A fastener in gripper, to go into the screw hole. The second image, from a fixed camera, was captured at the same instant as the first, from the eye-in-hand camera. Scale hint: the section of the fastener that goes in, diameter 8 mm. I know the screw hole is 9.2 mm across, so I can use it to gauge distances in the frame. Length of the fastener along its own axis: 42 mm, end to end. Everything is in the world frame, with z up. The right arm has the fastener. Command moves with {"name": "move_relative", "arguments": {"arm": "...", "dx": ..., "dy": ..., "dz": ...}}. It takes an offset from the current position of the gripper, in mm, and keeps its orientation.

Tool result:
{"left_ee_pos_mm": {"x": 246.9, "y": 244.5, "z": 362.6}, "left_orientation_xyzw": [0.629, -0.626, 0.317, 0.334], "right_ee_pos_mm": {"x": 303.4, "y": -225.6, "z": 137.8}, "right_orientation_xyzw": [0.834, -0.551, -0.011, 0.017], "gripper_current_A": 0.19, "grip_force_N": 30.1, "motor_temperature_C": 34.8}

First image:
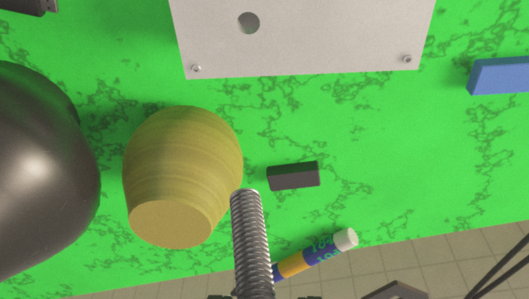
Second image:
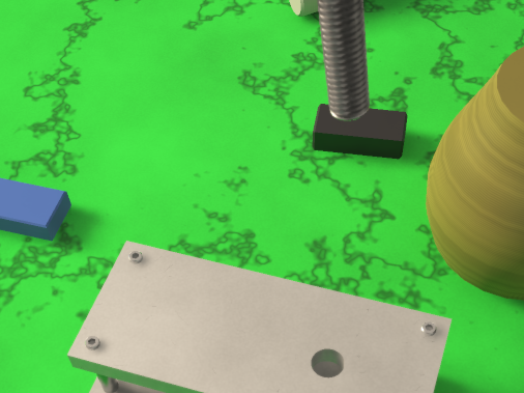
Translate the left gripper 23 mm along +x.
{"name": "move_relative", "arguments": {"arm": "left", "dx": 23.0, "dy": 0.0, "dz": 0.0}}

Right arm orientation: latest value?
[0.834, -0.551, -0.011, 0.017]

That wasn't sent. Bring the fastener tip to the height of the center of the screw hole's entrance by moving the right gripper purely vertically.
{"name": "move_relative", "arguments": {"arm": "right", "dx": 0.0, "dy": 0.0, "dz": -79.6}}
